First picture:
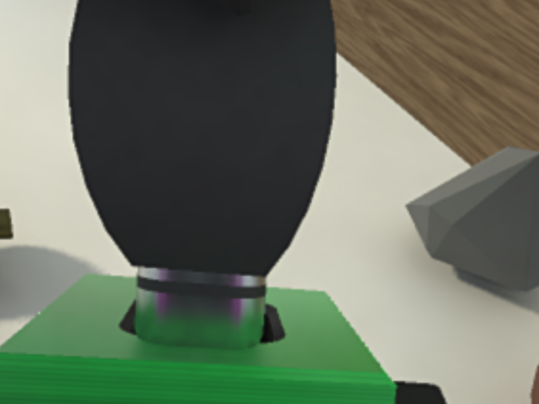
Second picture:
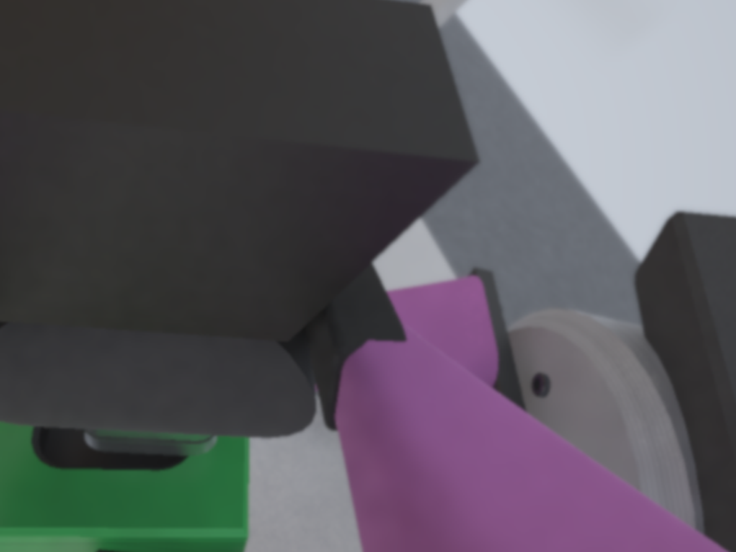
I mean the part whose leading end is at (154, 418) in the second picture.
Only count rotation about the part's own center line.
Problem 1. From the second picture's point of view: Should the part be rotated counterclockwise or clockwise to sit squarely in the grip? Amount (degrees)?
counterclockwise, 1.7 deg
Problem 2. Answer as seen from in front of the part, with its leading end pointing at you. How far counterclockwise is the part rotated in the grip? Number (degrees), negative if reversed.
1.7
